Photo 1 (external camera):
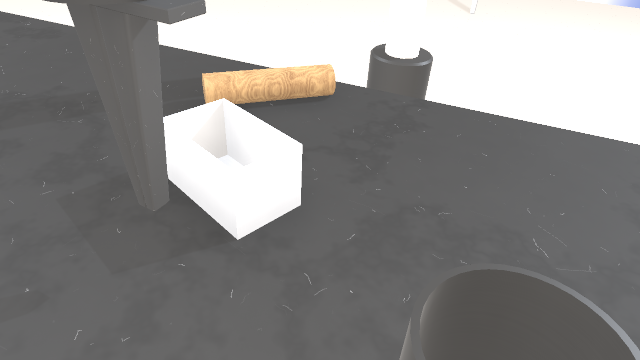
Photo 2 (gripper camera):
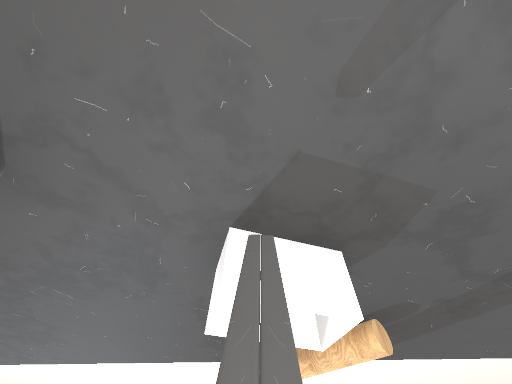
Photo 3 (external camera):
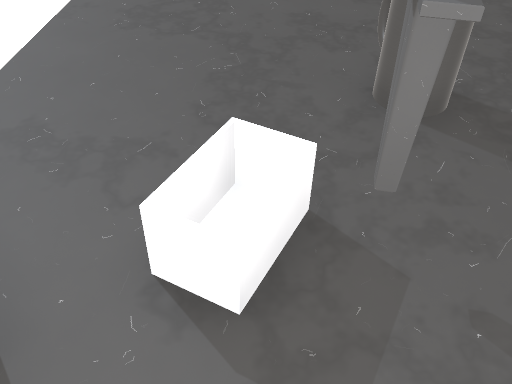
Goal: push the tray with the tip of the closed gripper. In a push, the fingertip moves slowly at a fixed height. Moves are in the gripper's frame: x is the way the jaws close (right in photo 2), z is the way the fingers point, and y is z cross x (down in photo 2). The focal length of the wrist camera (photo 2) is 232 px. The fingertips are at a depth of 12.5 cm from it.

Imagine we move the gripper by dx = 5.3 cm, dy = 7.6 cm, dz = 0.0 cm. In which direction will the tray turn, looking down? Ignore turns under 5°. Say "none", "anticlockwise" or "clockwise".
clockwise

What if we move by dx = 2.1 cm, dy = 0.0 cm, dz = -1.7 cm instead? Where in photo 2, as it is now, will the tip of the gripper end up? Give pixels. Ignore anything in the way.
(304, 268)

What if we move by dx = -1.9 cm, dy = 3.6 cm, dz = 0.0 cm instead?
(230, 278)
